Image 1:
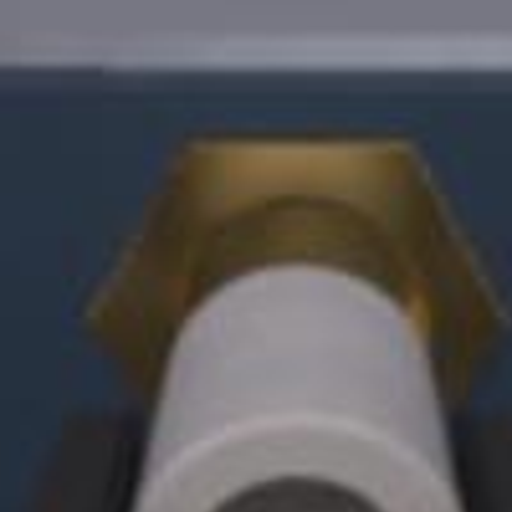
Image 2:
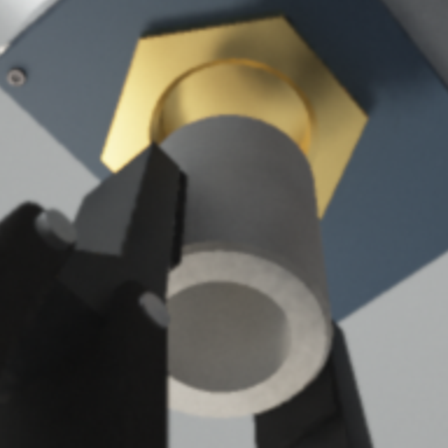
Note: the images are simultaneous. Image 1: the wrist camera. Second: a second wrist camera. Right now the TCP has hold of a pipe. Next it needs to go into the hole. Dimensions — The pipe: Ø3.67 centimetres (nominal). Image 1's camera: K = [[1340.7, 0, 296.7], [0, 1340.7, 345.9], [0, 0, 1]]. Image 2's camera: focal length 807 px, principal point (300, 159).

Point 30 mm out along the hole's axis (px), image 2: (230, 201)
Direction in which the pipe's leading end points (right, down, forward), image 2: [-0.04, -0.46, 0.89]
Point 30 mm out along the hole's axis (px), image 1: (297, 403)
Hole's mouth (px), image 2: (234, 139)
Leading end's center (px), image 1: (298, 391)
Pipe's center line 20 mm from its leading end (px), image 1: (298, 455)
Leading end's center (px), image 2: (230, 191)
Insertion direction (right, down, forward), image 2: [-0.04, -0.46, 0.89]
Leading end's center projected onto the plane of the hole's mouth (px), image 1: (299, 325)

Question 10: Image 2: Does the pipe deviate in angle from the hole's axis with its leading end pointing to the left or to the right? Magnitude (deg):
0°
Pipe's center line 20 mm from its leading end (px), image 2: (227, 242)
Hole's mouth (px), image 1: (298, 325)
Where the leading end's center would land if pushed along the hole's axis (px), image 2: (234, 138)
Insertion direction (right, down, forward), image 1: [0.00, -0.37, 0.93]
